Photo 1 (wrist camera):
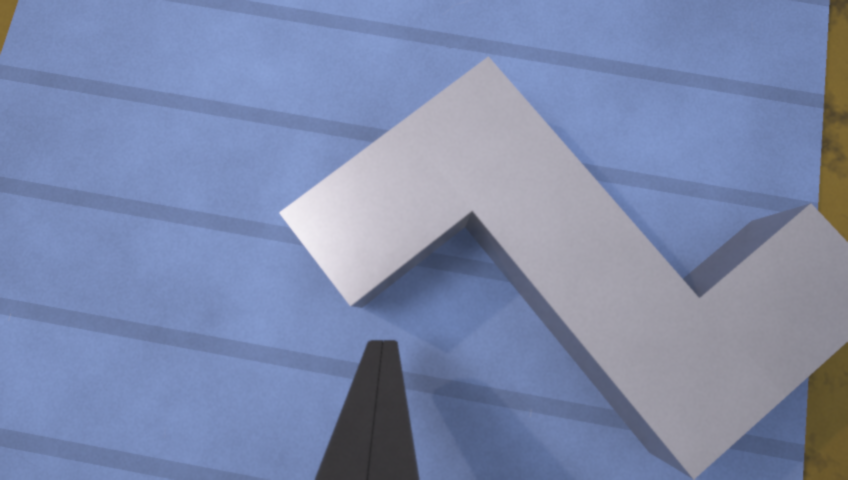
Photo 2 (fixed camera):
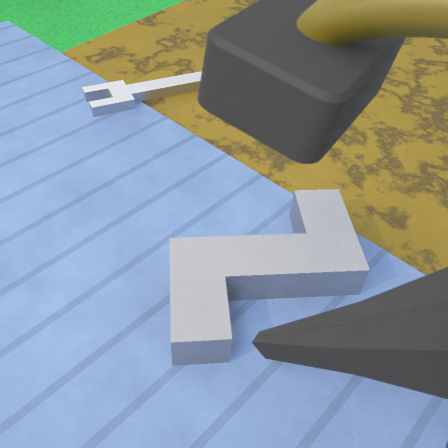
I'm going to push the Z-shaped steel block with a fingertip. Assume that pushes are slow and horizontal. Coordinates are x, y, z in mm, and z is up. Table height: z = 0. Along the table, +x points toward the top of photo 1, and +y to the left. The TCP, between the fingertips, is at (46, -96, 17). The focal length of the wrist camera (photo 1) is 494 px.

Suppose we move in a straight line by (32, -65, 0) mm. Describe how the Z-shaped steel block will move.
It slides along with almost no turn.

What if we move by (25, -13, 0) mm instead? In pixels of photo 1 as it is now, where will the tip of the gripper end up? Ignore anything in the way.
(436, 254)

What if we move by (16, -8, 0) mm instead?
(414, 287)

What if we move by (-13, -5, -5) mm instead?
(404, 405)
